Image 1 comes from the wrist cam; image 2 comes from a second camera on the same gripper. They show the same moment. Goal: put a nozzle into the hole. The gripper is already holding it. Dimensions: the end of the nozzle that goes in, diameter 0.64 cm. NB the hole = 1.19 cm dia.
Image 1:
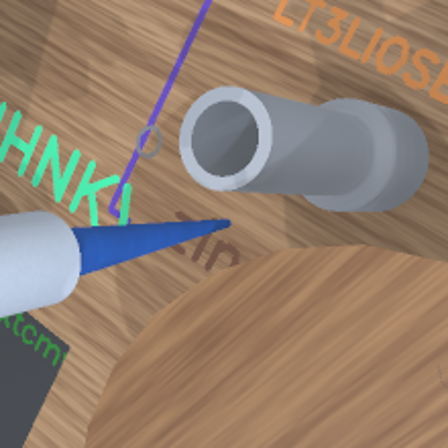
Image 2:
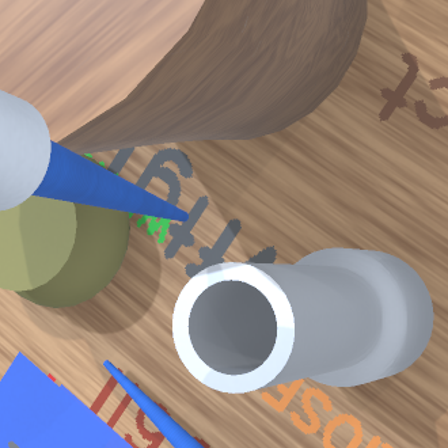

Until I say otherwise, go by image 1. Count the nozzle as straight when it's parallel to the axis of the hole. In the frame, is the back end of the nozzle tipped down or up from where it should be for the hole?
down
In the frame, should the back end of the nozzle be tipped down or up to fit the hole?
up
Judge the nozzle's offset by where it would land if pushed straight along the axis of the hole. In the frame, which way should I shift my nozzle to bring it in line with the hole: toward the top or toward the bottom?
top
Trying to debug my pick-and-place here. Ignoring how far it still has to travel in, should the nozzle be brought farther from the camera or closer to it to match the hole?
Farther
